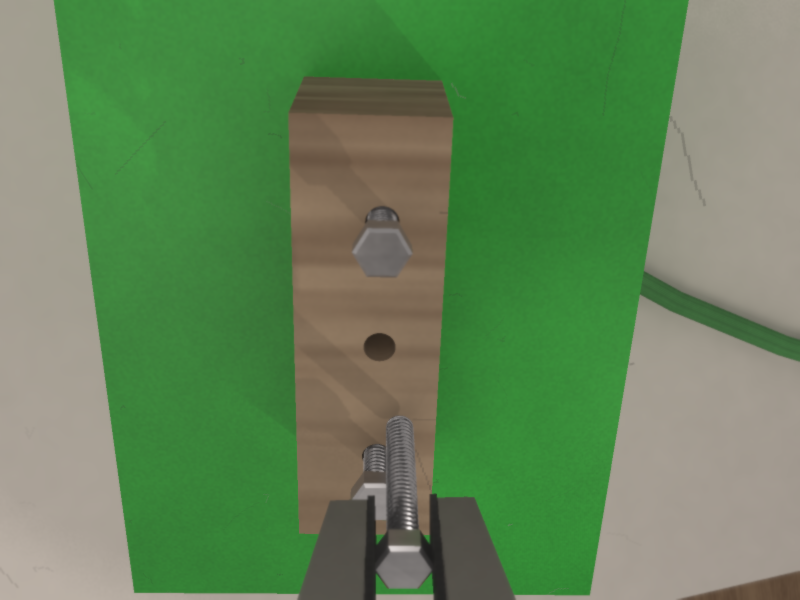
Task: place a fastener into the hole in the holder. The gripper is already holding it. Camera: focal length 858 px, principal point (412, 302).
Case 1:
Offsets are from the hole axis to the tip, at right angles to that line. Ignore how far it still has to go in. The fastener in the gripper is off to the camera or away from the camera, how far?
Away from the camera, 12 mm.
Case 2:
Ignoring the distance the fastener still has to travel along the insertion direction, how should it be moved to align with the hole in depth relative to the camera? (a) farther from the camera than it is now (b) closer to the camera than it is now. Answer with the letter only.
b
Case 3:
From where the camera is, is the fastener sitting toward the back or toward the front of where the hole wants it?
back
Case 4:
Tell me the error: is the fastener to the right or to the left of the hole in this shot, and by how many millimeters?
To the right, 3 millimeters
